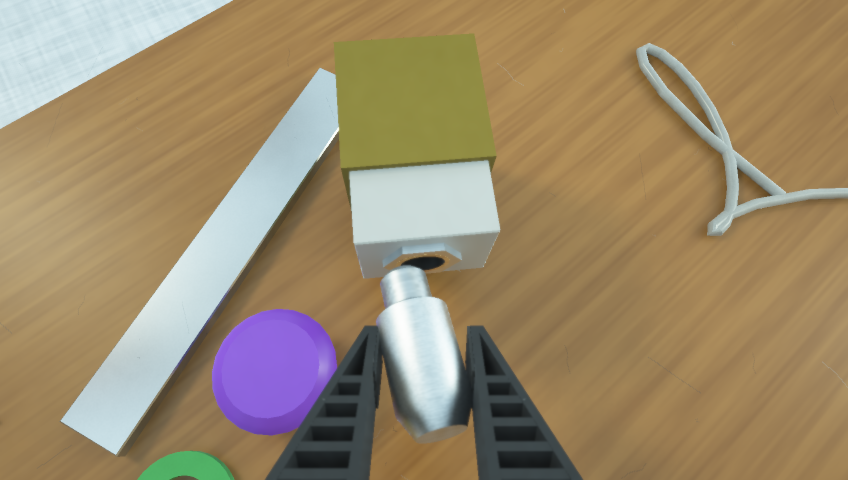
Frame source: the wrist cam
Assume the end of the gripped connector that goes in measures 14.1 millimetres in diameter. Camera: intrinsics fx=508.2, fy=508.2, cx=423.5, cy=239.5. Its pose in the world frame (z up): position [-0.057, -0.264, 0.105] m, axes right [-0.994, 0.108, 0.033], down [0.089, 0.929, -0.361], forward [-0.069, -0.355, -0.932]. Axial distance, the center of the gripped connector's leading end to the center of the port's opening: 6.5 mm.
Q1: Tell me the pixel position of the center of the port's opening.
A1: [422, 263]

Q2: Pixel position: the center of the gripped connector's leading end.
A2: [401, 274]

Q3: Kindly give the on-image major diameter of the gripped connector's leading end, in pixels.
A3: 32 px

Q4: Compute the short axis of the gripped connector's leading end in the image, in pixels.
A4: 16 px

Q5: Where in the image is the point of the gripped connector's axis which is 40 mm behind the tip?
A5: [434, 404]

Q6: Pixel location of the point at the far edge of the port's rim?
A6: [422, 270]

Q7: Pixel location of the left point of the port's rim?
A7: [400, 266]

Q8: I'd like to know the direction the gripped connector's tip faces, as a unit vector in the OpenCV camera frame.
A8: [-0.23, -0.81, 0.54]

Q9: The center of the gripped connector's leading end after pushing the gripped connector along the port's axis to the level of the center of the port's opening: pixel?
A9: [399, 254]

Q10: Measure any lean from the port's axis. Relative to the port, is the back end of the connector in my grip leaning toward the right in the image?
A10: Yes

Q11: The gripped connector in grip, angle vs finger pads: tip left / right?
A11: left

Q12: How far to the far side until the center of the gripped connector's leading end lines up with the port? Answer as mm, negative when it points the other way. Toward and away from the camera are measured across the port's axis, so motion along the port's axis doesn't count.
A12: +11.7

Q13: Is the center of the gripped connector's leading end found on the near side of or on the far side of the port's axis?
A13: near side

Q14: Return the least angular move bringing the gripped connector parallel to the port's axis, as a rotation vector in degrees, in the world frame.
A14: [-13, 0, -7]

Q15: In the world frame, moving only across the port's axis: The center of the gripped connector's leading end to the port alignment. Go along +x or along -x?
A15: -x

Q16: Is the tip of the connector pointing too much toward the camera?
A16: No

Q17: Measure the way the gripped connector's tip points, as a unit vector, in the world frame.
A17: [0.12, -0.97, -0.22]

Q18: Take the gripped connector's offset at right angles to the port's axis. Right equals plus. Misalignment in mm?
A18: -6.9 mm

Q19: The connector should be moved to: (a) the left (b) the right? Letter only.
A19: b

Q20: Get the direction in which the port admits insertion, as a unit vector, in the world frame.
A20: [0.00, -1.00, 0.00]

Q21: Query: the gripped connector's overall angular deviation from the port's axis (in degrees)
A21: 15 degrees
